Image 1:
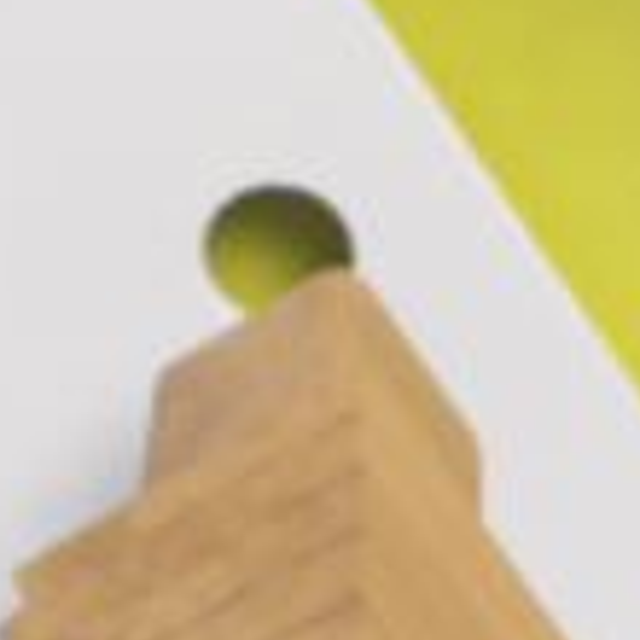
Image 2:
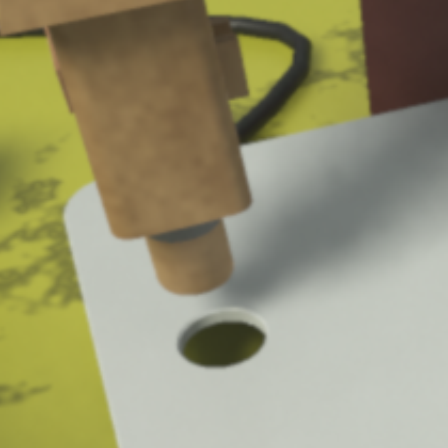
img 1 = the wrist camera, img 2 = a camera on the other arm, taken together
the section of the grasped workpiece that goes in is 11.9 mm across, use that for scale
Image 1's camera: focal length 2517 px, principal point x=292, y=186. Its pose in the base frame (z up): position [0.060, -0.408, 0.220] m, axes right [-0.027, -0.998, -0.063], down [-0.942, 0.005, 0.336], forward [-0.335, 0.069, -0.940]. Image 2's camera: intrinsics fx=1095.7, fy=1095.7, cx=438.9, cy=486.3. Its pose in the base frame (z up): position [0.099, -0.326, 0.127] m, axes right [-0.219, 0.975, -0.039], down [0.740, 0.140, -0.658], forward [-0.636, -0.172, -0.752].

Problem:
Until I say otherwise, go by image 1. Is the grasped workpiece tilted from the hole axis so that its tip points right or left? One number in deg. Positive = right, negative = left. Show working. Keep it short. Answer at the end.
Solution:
Tip at x=321, y=344
30 mm back along its center line: x=313, y=513
If it were straight, that would be at x=300, y=504
The difference has a component of 14.1 px right
At about 13.55 px/mm, that's 14.1 / 13.55 = 1.0 mm
Its back end leans asin(1.0 / 30) = 2° that way, so its tip points left
So: -2
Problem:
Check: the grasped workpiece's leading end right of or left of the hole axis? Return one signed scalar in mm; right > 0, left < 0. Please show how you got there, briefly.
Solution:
Tip at x=321, y=344, hole at x=276, y=259
Gap along the axis ≈ 8.4 mm
Pushed straight in, it lands at x=326, y=306
Its miss has a component of 57.0 px right
Scale that way ≈ 11.38 px/mm
Offset = 57.0 / 11.38 = 5.0 mm
So: 5.0
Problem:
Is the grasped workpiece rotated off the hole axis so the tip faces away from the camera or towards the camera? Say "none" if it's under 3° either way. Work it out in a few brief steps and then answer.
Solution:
If it were straight, the grasped workpiece would be seen about 23° from end-on
It's seen about 25° from end-on
Its back end leans 25 - 23 = 2° away from the camera, so its tip points towards the camera
So: none
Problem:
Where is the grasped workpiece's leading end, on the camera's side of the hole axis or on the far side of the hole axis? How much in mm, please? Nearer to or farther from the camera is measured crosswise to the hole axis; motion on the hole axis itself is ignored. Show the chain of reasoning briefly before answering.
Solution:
Image 1: tip at x=321, y=344, hole at x=276, y=259
Image 2: tip at x=196, y=273, hole at x=222, y=336
Let g be the gap along the axis, d the offset away from image 1's camera, and s the offset to the right in image 1
s ≈ 5.0 mm
In image 1 it looks 6.4 mm out along the axis: 0.37 g + 0.93 d - 0.03 s = 6.4
In image 2 it looks 10.3 mm out along the axis: 0.77 g + 0.49 d + 0.4 s = 10.3
Solving: g = 8.4 mm, d = 3.7 mm
So: Far side, 3.7 mm
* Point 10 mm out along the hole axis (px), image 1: x=268, y=302
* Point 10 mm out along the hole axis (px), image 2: x=210, y=286
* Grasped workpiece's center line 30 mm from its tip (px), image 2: x=146, y=89
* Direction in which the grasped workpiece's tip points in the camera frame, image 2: [0.06, 0.68, 0.73]
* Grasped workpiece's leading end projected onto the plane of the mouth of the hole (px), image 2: x=207, y=315
